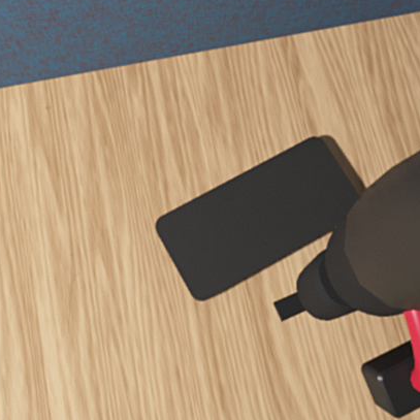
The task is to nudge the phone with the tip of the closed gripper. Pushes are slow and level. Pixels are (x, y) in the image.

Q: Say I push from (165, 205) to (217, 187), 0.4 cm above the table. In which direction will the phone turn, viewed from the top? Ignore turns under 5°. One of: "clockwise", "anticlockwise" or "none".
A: none
